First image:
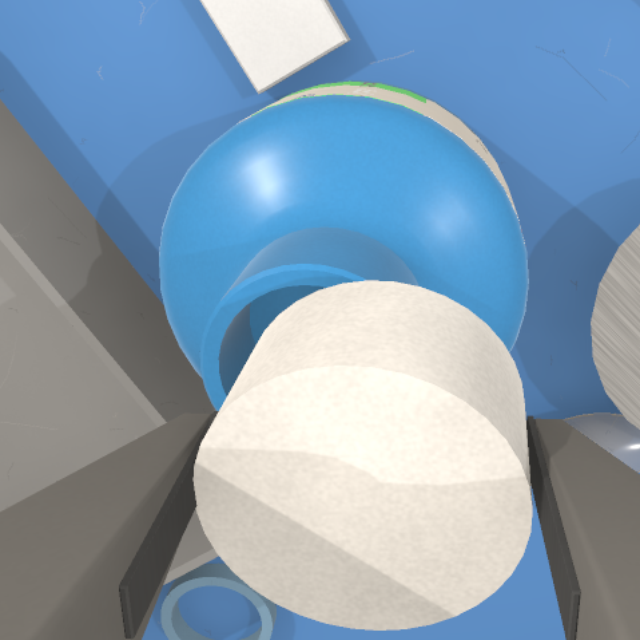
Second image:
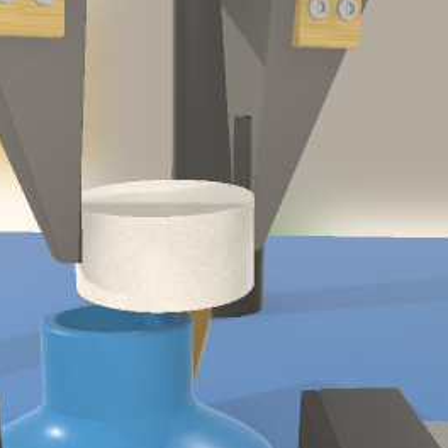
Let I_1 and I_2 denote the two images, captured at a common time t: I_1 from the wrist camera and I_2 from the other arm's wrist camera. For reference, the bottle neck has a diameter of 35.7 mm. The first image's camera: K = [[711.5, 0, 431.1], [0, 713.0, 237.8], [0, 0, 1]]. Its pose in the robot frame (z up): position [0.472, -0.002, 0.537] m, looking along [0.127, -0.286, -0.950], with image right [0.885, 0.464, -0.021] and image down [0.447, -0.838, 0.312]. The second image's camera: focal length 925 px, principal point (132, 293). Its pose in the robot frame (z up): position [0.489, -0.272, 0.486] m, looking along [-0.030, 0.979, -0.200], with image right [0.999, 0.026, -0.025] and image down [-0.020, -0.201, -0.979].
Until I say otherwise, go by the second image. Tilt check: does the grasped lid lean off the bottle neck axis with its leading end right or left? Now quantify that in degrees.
0°
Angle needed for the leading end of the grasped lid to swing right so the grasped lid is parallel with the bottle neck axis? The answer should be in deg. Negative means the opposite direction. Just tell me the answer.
0
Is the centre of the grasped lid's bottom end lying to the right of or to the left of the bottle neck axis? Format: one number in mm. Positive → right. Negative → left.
11.6
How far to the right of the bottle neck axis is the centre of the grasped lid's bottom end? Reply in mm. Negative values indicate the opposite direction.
11.6
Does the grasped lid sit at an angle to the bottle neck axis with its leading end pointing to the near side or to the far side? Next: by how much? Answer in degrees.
Far side, 6°
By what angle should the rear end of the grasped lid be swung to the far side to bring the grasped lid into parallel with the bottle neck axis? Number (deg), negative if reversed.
6
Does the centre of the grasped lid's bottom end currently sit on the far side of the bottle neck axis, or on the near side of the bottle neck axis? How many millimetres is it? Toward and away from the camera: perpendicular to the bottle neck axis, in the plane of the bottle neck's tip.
Far side, 3.8 mm
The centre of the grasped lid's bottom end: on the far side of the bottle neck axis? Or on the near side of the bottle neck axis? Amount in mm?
Far side, 3.8 mm
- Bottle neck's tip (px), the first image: (310, 371)
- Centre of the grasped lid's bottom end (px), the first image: (384, 404)
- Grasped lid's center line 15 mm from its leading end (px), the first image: (368, 474)
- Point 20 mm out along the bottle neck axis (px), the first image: (283, 445)
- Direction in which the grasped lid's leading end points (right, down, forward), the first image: [0.07, -0.40, 0.92]
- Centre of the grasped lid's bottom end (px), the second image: (164, 284)
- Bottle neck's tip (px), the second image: (116, 317)
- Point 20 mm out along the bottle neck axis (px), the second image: (113, 232)
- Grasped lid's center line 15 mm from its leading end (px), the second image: (163, 223)
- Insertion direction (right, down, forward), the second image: [0.03, 0.98, 0.20]
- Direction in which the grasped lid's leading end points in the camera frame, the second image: [0.03, 0.95, 0.30]
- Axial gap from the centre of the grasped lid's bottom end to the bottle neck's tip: 6.7 mm
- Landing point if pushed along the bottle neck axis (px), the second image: (165, 312)
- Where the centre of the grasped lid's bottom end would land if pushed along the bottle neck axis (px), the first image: (387, 381)
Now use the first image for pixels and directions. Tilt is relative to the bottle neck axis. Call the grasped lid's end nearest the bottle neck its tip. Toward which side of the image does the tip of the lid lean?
Right
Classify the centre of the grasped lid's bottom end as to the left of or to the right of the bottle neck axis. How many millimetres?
Right, 12.2 mm
